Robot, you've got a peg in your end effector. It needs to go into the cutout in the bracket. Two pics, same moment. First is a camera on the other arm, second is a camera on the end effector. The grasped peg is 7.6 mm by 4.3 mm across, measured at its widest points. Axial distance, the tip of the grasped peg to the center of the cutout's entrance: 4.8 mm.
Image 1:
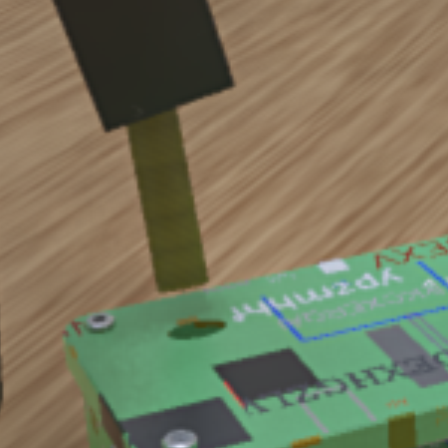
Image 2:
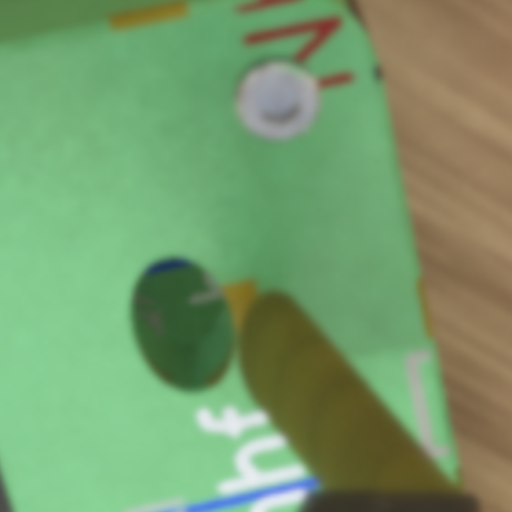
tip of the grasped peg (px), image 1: (183, 287)
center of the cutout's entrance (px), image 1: (197, 329)
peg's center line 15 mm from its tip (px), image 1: (164, 183)
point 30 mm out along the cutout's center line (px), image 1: (177, 128)
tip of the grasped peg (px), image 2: (275, 352)
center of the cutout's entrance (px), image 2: (183, 326)
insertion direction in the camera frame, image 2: [-0.23, -0.62, 0.75]
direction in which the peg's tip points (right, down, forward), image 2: [-0.47, -0.53, 0.71]
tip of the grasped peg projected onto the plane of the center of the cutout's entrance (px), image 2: (264, 305)
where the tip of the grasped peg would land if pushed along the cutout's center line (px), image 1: (186, 317)

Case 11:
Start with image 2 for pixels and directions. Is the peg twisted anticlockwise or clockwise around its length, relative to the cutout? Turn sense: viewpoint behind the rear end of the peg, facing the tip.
clockwise

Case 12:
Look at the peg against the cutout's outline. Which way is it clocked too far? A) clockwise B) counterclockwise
A

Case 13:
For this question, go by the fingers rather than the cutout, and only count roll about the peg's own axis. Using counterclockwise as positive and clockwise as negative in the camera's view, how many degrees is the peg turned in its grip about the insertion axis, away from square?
+4°

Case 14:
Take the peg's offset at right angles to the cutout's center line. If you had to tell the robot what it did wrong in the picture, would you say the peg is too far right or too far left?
I'd say it's too far right.

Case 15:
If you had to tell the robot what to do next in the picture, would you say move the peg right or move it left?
I'd say move it left.

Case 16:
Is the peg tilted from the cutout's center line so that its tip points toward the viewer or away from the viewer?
away

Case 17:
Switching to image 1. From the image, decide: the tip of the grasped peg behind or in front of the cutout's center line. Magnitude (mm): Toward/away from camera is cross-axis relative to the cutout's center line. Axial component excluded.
4.3 mm behind

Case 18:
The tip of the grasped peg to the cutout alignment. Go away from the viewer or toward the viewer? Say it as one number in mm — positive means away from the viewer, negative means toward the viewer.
-4.3
